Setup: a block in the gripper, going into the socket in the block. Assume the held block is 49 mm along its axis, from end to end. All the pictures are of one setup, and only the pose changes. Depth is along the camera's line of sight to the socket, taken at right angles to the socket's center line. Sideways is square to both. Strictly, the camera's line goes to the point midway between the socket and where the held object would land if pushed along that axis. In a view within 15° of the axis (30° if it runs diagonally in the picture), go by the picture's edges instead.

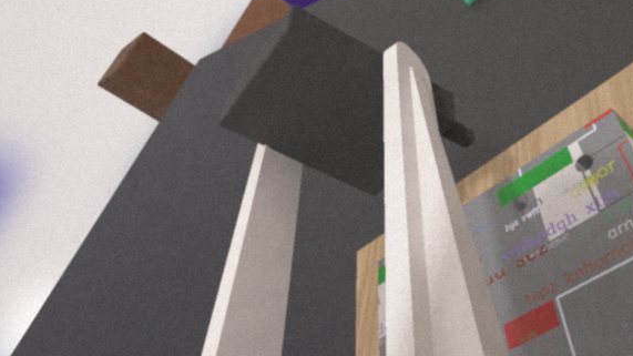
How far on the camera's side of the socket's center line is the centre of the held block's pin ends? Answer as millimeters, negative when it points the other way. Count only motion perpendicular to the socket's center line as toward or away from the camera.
-5.1

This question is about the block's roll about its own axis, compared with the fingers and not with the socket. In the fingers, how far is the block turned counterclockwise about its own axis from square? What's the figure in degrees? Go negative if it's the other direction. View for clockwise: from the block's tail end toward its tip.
-4

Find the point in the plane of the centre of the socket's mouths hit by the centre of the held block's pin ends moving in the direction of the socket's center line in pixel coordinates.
(510, 211)

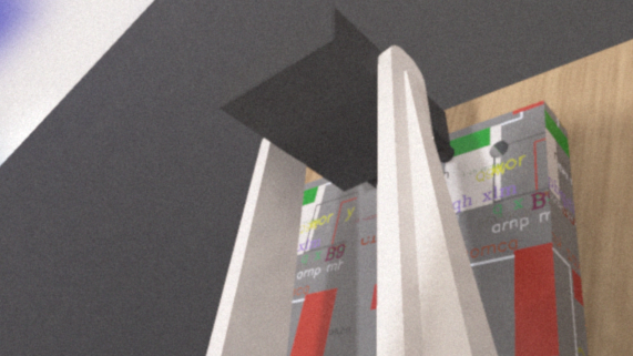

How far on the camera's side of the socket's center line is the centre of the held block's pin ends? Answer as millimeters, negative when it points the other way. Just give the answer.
-7.2

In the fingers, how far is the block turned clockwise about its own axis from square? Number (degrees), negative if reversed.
5

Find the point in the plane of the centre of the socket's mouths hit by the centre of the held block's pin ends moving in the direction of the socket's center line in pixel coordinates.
(420, 175)

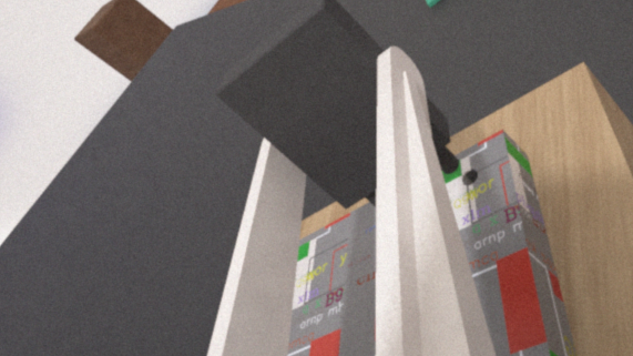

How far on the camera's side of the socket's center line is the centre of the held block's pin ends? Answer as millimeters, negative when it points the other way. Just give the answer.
11.2

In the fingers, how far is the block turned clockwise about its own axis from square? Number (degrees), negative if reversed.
-3

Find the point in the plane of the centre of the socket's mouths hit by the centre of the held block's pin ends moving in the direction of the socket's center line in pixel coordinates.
(456, 218)

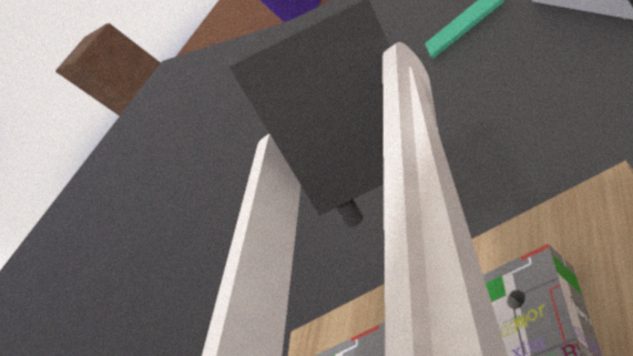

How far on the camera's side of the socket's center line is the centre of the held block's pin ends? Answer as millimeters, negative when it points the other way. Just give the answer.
-11.6

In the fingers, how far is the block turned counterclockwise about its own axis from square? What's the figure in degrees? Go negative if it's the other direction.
19

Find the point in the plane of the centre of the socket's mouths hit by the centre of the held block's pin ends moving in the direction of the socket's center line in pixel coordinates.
(470, 268)

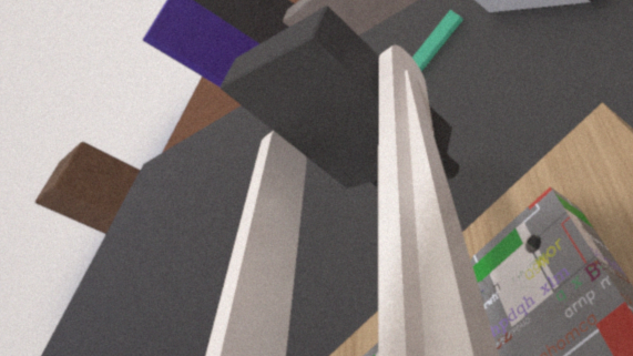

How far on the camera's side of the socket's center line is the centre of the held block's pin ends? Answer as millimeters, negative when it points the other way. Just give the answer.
-4.9

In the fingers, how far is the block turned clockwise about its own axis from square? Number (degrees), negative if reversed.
19

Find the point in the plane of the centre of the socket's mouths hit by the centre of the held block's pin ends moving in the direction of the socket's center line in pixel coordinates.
(507, 234)
